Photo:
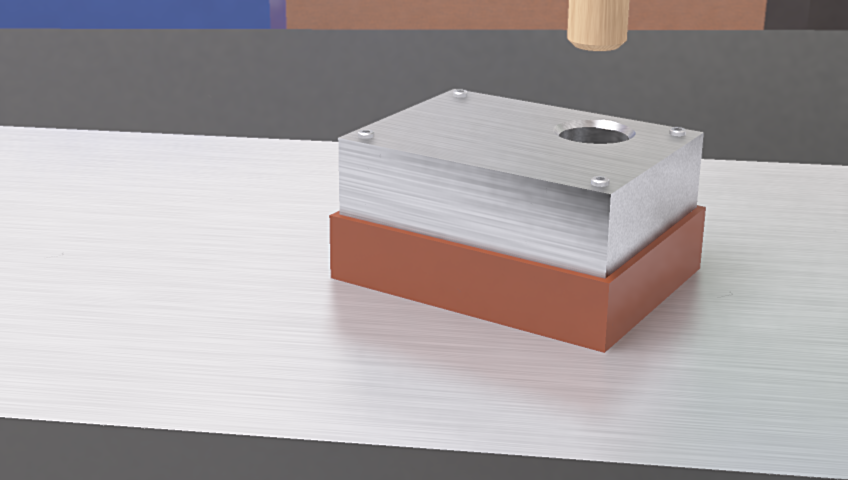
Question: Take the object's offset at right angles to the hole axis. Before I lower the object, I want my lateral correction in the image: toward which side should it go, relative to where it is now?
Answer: The right.

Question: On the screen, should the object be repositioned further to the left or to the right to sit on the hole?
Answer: It should be repositioned further to the right.

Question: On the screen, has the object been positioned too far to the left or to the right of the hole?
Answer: It has been positioned too far to the left.
